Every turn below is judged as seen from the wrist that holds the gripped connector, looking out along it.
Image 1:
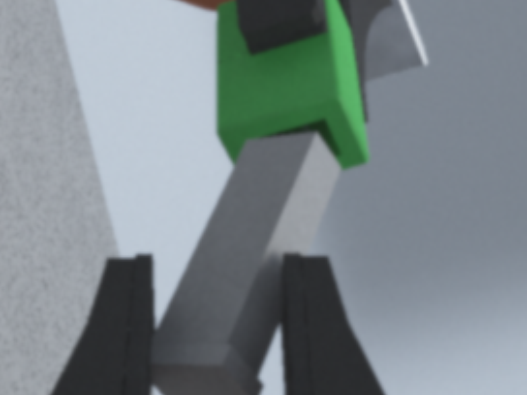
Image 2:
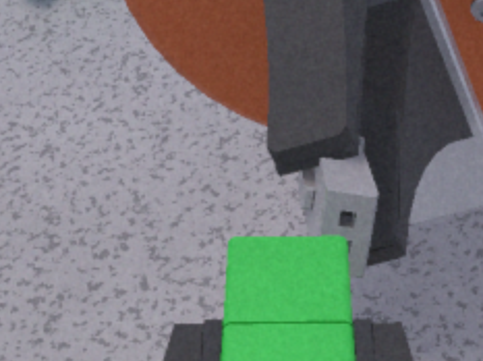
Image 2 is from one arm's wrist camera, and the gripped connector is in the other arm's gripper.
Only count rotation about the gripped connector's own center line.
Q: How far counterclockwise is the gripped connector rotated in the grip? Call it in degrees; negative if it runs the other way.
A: 33.1
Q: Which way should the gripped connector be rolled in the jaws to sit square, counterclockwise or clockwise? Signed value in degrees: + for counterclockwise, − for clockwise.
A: -33.1
